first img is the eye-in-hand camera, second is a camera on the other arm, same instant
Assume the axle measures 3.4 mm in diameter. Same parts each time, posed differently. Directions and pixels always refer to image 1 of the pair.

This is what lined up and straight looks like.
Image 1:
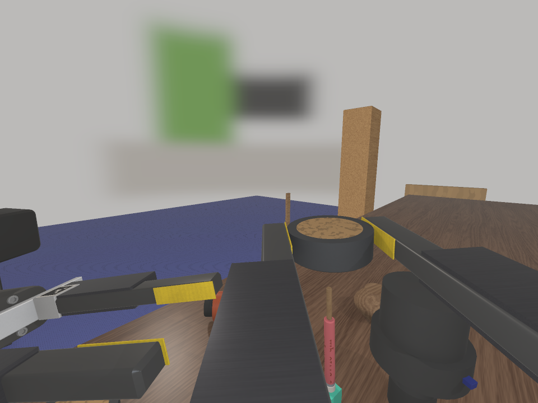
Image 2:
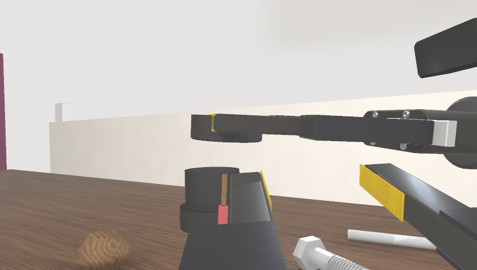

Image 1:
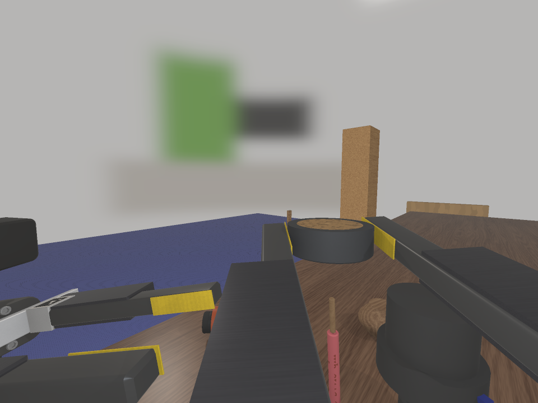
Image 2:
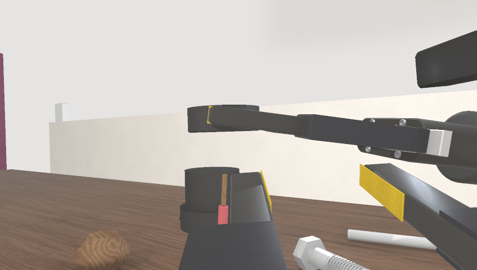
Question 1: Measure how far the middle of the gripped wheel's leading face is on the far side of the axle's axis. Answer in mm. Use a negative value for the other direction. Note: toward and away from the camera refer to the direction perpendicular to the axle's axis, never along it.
+1.5

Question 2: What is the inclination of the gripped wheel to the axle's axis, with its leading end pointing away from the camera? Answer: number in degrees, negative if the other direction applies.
-4.6

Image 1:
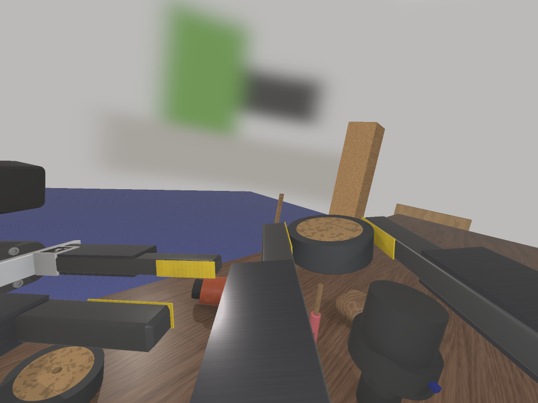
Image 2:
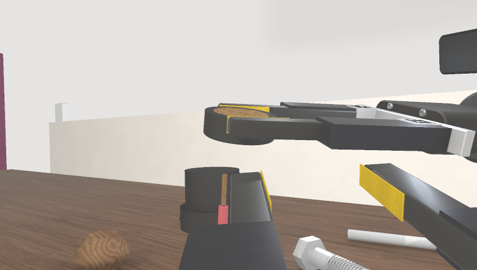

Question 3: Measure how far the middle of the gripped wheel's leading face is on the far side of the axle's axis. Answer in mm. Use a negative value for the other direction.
-7.9

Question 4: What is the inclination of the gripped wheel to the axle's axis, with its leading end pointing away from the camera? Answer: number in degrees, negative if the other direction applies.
+4.8
